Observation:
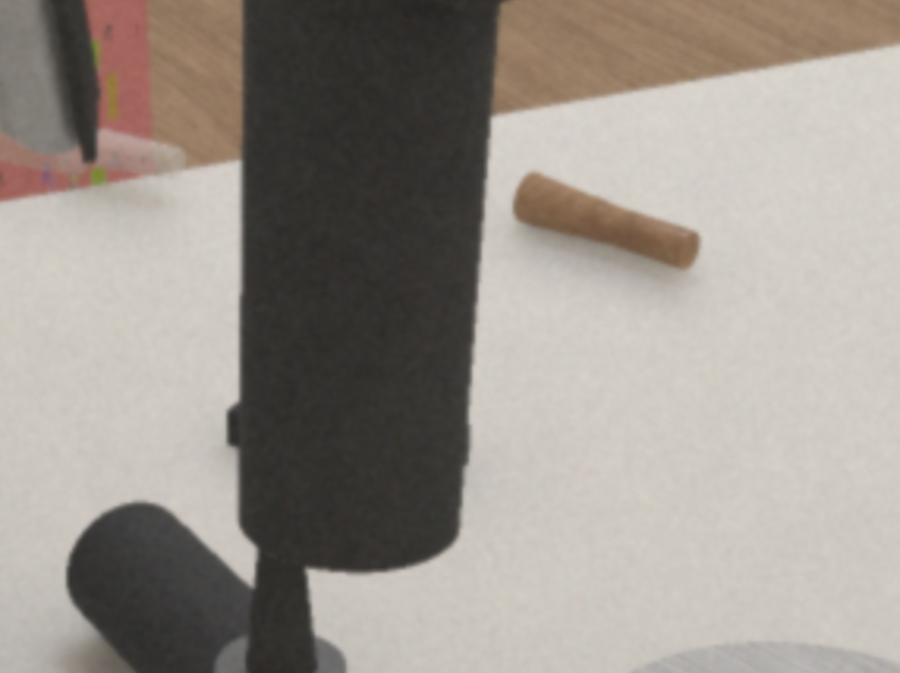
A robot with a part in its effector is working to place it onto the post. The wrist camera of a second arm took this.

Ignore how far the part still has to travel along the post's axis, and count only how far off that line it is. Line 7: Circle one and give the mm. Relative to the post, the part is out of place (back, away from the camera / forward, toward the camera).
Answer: Forward, toward the camera, 5.3 mm

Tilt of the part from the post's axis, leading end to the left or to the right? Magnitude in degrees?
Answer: Left, 1 deg

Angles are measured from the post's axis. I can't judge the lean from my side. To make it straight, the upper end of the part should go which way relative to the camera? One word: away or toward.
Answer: toward

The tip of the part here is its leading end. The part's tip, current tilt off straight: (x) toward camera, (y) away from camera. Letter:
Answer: x

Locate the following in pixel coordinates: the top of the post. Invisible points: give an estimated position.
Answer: [280, 540]

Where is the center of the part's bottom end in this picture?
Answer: [348, 525]

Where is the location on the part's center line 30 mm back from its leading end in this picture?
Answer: [368, 67]

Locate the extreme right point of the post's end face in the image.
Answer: [303, 540]

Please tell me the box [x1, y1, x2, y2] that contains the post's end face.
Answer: [258, 528, 303, 551]

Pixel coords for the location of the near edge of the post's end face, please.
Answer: [280, 551]

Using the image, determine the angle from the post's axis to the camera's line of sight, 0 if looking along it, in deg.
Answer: 60 deg

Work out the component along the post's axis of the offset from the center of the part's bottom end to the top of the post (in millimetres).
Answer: 4.2 mm

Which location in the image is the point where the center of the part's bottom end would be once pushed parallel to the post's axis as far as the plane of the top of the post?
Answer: [347, 579]

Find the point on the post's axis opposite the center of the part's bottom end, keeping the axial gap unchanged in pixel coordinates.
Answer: [280, 487]

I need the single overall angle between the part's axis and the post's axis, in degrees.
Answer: 5 deg
